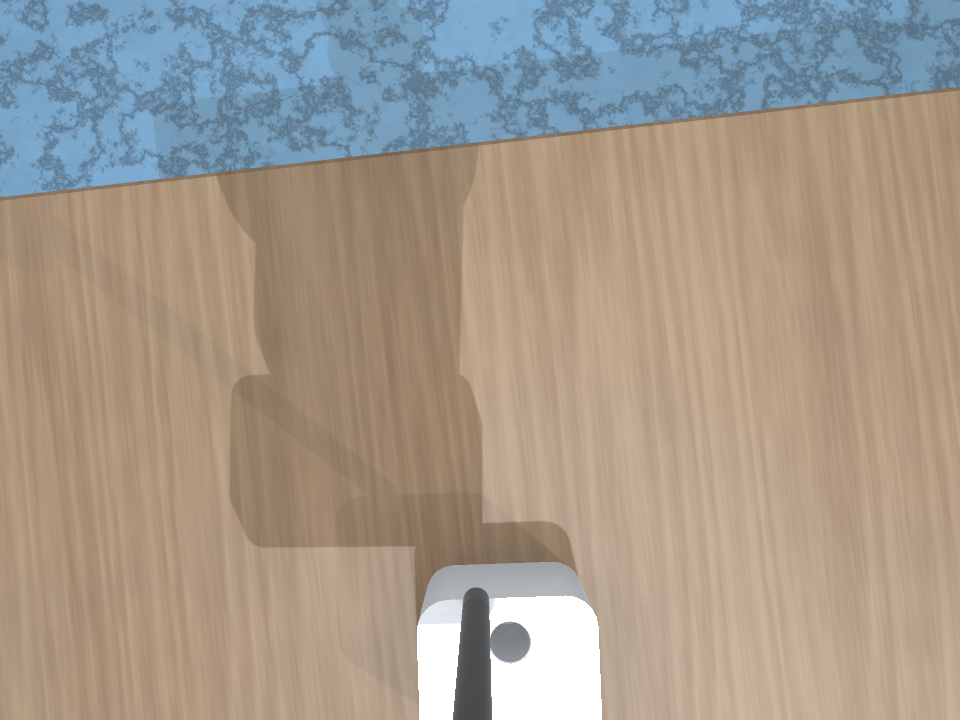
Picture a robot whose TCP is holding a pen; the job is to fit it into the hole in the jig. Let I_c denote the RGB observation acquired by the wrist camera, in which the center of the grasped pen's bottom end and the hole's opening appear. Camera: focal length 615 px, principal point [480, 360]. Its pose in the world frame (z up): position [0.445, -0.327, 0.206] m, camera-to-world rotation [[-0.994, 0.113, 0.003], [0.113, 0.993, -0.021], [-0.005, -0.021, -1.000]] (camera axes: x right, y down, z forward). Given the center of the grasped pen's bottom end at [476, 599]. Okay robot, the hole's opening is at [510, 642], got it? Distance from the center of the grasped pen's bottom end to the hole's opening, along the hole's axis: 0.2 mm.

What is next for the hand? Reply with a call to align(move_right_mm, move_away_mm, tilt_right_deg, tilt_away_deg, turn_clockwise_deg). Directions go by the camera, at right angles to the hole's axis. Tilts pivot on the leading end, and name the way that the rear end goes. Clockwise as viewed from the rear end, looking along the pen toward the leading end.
align(9.0, 12.5, 0, 0, 0)
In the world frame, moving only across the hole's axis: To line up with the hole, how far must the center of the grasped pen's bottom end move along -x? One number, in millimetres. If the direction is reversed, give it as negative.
8.1
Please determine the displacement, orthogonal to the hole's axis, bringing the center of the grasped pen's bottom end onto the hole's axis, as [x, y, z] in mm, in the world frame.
[-8.1, 13.2, 0.0]
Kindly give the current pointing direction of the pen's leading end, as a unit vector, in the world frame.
[0.00, 0.00, -1.00]
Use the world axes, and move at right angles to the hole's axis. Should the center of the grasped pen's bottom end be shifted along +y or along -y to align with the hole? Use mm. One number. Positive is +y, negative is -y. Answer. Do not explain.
13.2
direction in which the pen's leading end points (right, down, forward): [0.01, 0.02, 1.00]
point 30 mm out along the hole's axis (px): [515, 698]
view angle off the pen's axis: 20°
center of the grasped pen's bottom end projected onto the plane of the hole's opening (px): [476, 598]
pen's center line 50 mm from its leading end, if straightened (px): [473, 690]
